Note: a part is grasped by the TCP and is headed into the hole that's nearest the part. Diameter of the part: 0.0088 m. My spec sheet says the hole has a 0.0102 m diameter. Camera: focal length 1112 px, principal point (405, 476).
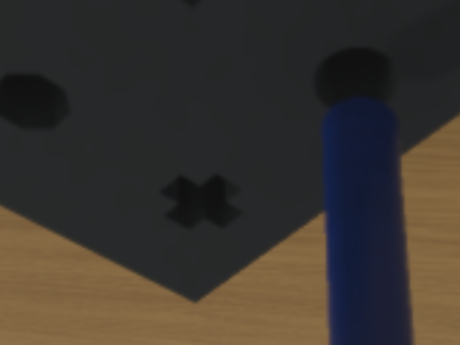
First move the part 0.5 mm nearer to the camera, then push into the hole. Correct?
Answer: No. Tilt the part's back end 3 degrees to the right, pivoting on its leading end. Then make that move, and slide it straight in.
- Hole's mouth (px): (356, 81)
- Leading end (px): (360, 127)
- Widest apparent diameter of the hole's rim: 86 px
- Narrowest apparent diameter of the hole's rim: 66 px
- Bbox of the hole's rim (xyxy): [313, 47, 398, 113]
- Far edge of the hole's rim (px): (360, 113)
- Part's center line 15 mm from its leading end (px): (365, 226)
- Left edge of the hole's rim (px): (313, 87)
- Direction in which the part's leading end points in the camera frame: [-0.06, -0.88, 0.48]
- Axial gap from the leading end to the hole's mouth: 6.8 mm
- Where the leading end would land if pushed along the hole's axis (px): (355, 85)
